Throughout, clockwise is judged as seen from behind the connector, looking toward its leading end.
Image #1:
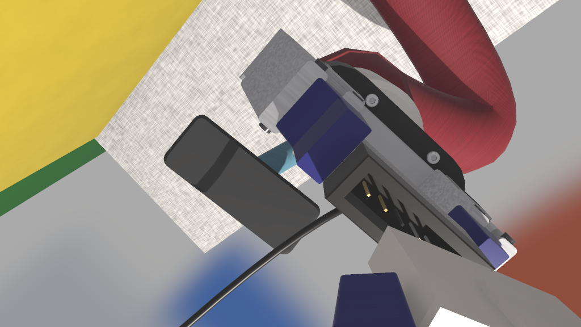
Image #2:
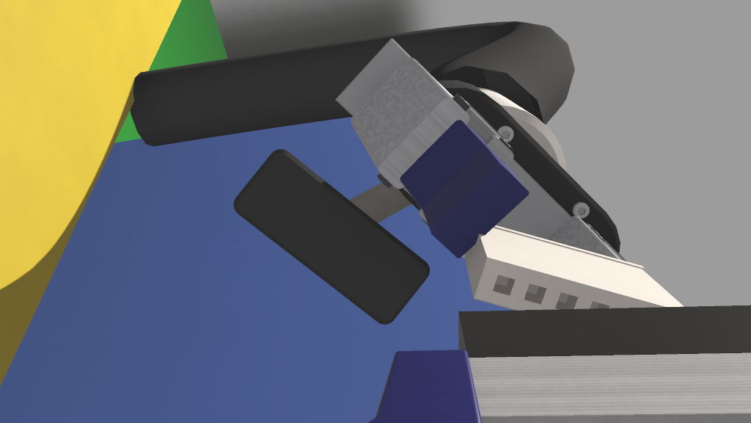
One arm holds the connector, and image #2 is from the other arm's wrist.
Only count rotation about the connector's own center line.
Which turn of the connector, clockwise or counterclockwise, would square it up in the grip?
counterclockwise

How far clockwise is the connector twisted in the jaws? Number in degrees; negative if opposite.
+29
